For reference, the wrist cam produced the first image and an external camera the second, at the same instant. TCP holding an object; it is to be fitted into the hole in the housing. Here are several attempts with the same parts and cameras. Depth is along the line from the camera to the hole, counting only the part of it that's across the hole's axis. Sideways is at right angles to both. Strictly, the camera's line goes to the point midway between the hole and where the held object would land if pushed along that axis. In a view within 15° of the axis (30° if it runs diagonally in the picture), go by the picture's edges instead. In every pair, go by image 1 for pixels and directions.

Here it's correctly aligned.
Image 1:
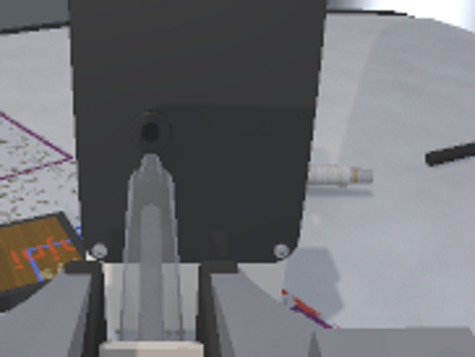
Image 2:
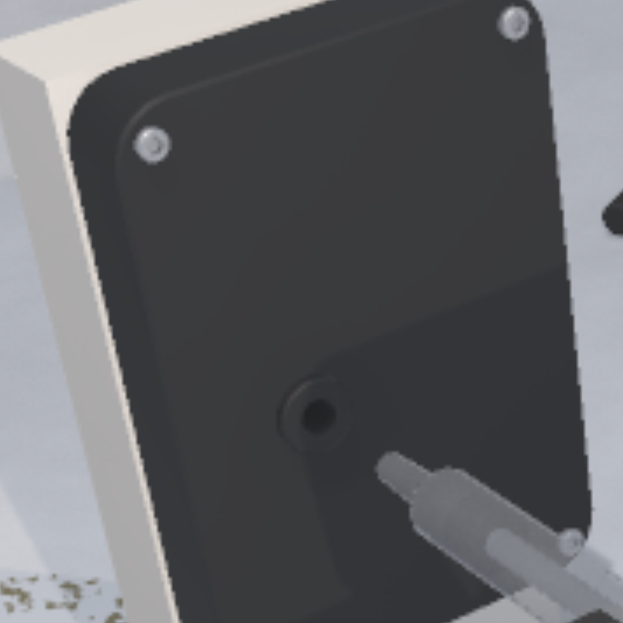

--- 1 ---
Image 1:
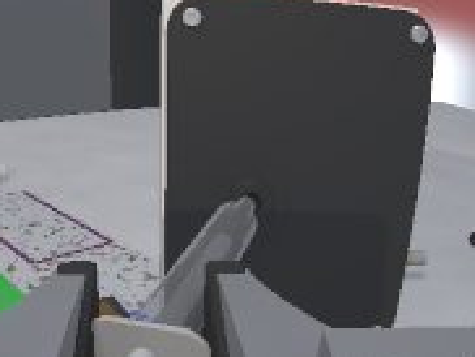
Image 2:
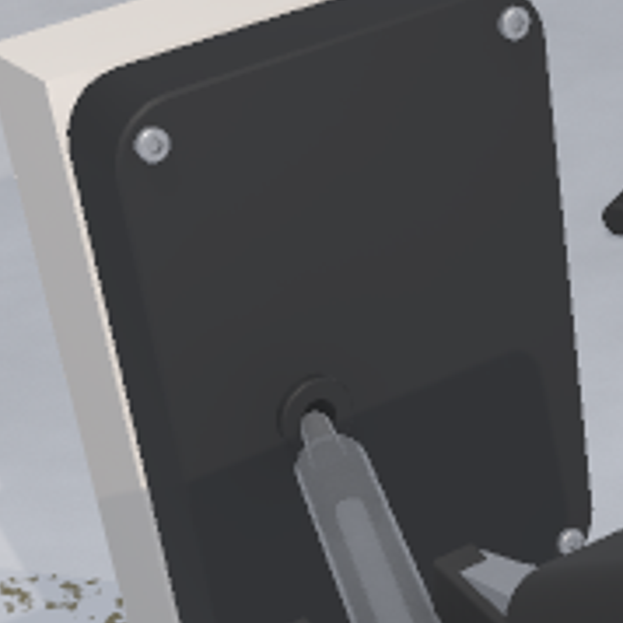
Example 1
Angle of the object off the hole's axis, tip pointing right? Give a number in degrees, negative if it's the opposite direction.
17
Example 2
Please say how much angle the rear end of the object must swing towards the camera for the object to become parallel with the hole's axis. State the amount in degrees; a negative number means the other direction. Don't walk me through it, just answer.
-10
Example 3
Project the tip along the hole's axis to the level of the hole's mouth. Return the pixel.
[246, 203]
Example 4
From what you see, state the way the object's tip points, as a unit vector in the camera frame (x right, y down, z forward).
[0.32, -0.42, 0.85]
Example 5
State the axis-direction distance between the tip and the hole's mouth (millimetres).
1.2 mm
